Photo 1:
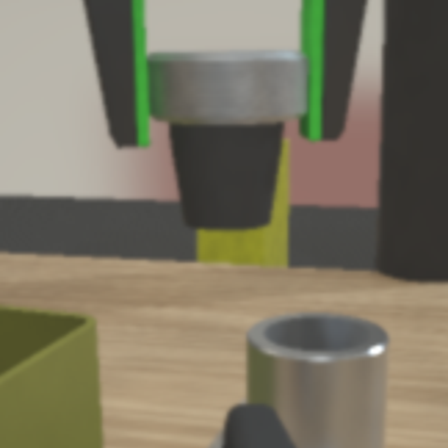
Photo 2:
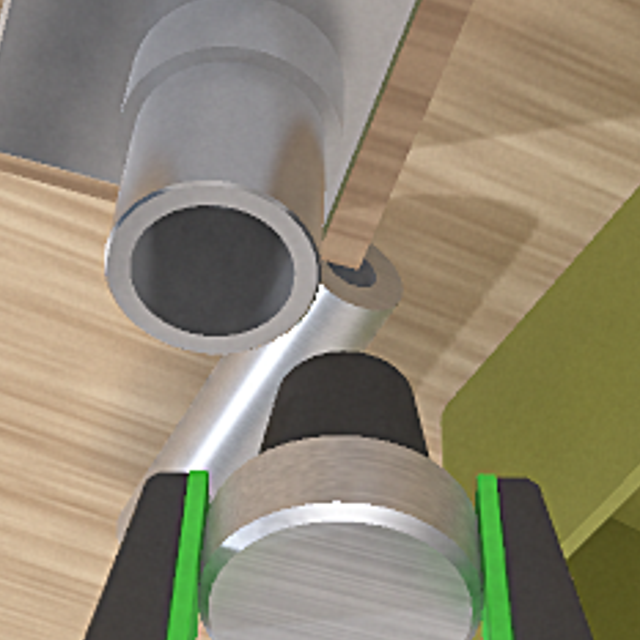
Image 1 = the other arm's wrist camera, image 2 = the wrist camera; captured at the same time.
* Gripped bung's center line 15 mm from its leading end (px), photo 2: (342, 520)
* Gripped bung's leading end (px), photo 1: (227, 222)
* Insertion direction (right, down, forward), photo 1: [0.01, 0.95, 0.31]

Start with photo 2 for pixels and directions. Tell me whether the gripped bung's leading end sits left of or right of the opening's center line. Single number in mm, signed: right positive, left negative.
14
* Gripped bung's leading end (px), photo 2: (345, 403)
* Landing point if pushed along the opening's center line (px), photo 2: (347, 285)
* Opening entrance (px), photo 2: (212, 272)
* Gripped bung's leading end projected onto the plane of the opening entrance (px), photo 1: (228, 337)
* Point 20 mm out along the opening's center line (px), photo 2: (194, 399)
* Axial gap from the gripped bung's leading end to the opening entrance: 19 mm
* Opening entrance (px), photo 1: (317, 333)

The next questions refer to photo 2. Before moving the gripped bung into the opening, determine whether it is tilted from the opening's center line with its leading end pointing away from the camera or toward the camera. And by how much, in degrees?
1° toward
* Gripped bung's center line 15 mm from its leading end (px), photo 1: (226, 123)

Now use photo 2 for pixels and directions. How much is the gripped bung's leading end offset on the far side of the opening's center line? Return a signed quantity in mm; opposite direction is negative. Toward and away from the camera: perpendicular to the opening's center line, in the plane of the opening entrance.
0

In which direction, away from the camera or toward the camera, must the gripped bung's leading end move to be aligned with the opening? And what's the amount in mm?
0 mm

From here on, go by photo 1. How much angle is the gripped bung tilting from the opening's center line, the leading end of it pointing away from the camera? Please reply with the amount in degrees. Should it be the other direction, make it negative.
-1
